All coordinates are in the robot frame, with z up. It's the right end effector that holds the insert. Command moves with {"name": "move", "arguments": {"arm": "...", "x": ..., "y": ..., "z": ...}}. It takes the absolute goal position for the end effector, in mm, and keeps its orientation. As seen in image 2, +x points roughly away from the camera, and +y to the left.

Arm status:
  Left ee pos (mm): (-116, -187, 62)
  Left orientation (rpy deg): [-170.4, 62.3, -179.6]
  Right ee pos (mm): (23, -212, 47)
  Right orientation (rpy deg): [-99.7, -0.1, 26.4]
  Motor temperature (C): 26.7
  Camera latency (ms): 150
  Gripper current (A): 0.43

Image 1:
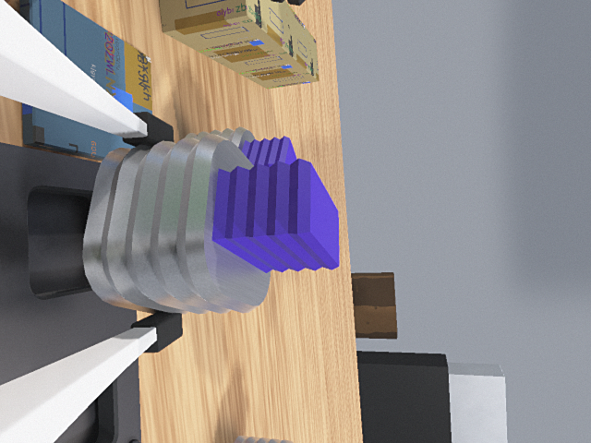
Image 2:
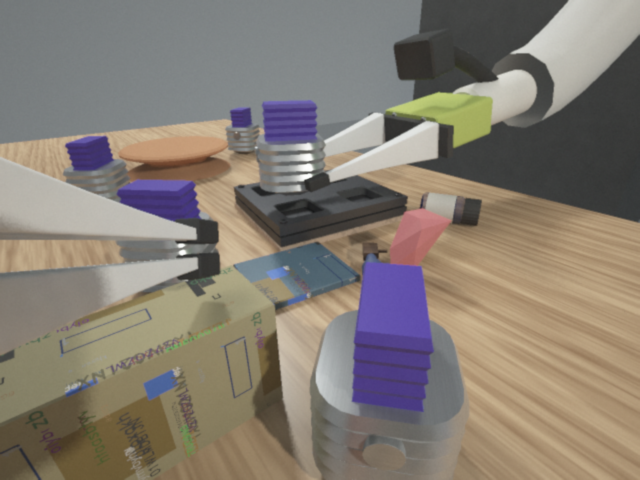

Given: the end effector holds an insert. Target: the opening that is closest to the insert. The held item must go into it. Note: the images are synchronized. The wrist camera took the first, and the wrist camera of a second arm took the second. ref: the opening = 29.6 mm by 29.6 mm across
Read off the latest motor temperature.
26.7 C

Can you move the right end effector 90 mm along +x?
{"name": "move", "arguments": {"arm": "right", "x": 113, "y": -212, "z": 47}}
